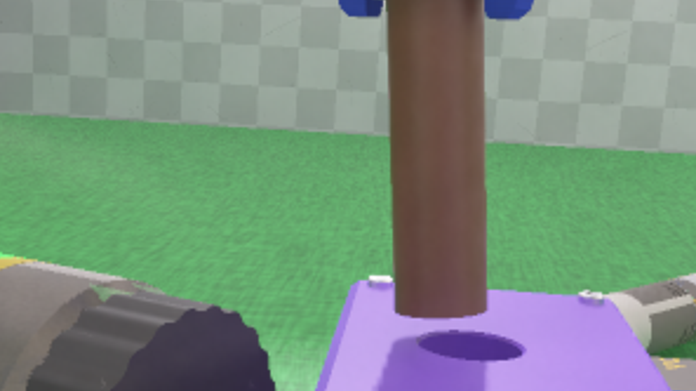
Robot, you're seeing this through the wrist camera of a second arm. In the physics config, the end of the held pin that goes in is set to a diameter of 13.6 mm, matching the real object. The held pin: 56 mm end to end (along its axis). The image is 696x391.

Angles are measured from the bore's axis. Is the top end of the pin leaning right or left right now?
Left
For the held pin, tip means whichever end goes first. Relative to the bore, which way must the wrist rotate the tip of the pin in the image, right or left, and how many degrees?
Left, 6 degrees
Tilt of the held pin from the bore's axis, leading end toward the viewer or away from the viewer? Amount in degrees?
3 degrees toward
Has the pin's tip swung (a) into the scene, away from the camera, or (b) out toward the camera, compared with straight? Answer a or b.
b
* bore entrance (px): (470, 345)
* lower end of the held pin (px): (440, 310)
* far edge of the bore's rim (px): (471, 331)
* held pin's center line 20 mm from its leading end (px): (437, 173)
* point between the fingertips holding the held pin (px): (430, 17)
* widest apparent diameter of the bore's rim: 104 px
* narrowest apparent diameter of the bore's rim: 27 px
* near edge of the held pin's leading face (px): (438, 318)
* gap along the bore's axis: 4.5 mm
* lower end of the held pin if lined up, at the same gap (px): (473, 315)
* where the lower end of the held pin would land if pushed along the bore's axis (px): (438, 339)
